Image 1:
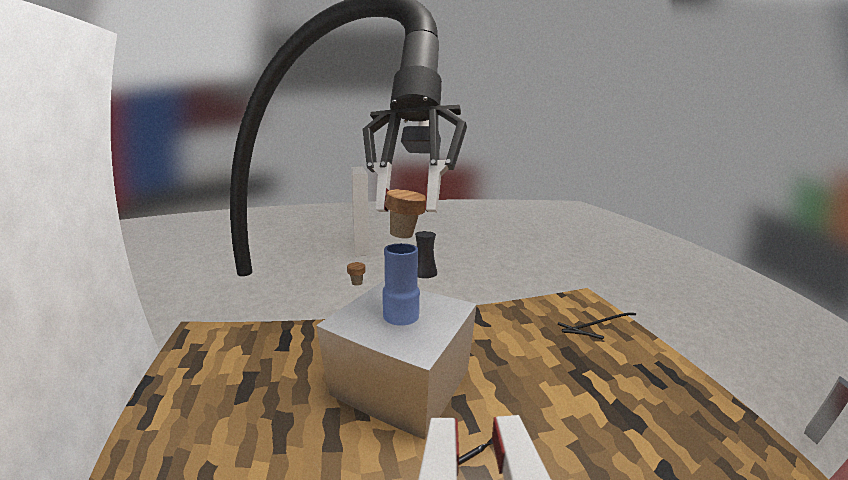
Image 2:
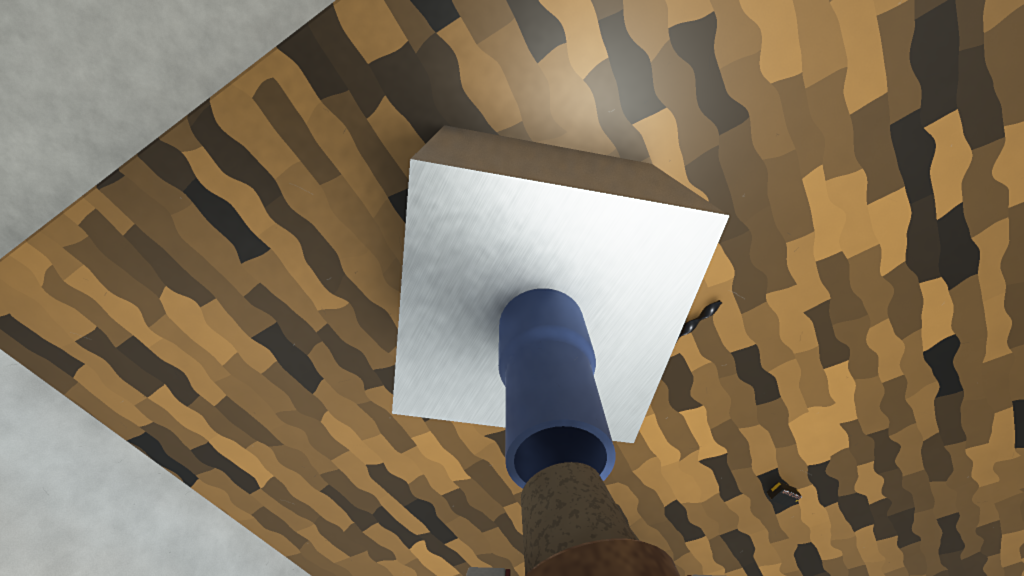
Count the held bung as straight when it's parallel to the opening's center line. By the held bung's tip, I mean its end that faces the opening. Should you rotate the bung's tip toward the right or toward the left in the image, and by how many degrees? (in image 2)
Toward the right, 8°
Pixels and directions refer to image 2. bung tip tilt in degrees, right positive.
-8
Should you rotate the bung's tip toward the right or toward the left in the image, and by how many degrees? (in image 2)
Toward the right, 8°
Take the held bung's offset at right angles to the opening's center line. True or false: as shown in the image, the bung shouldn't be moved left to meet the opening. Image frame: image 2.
True
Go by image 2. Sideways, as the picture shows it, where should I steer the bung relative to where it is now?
Further right
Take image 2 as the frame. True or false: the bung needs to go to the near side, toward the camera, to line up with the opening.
False
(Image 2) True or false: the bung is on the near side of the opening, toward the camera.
True
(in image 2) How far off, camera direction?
4.1 mm too close to the camera.
